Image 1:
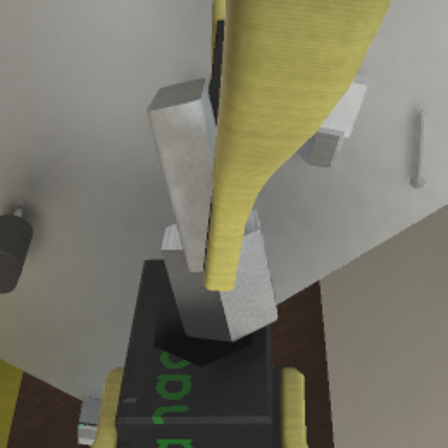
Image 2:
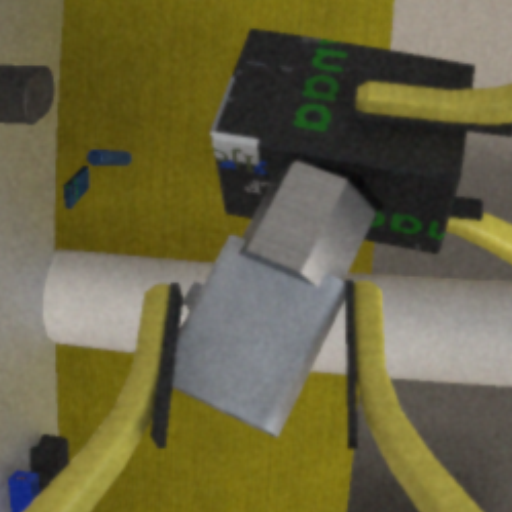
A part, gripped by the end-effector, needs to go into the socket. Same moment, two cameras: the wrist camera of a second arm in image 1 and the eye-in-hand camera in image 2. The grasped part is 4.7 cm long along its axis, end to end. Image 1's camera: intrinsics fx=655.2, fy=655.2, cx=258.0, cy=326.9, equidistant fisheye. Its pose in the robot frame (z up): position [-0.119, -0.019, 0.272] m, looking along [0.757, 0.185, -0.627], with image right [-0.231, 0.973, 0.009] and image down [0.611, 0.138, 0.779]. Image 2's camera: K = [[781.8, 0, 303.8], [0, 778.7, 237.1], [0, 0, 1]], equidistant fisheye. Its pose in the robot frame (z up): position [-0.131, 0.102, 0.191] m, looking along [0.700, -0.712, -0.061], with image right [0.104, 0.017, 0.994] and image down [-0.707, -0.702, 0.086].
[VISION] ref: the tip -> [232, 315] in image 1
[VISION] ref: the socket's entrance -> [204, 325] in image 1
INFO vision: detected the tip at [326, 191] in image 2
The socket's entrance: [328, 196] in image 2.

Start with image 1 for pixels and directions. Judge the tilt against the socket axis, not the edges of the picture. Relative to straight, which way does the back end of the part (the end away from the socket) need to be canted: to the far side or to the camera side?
Camera side
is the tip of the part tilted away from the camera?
no
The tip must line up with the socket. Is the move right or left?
left
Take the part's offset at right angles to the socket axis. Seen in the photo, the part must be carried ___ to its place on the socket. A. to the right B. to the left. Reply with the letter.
B
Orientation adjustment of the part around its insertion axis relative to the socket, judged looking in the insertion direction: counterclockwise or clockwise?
clockwise
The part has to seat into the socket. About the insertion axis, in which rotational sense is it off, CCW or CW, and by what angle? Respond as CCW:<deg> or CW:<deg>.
CCW:3
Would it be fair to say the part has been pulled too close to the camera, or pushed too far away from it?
pulled
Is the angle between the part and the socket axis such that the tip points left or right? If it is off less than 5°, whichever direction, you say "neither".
right
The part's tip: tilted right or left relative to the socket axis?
right
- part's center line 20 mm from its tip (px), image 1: [210, 227]
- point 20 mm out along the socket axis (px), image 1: [196, 249]
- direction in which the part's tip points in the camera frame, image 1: [0.19, 0.84, 0.51]
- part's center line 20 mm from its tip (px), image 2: [280, 280]
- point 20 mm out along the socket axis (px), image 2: [306, 282]
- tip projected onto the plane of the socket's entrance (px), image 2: [329, 179]
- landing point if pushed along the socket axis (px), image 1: [232, 325]
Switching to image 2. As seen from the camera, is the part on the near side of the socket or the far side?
near
